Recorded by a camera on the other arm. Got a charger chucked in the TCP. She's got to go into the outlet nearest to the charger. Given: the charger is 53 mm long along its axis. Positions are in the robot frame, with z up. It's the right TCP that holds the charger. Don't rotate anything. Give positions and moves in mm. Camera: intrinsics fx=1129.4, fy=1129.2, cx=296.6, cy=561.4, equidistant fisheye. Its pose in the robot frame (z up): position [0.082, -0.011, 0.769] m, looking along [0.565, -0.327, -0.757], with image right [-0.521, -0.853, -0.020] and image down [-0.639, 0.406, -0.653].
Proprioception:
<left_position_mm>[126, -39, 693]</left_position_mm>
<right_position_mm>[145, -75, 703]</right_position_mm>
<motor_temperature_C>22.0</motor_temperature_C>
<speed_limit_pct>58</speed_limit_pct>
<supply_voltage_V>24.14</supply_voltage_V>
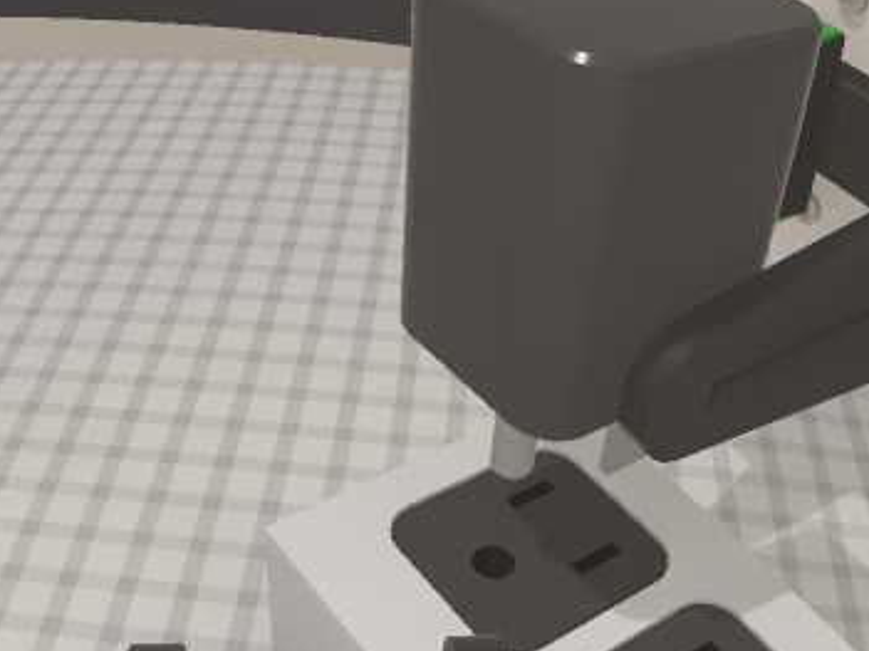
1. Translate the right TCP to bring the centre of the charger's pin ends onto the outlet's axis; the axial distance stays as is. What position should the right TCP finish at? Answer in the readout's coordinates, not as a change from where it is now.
[145, -75, 703]
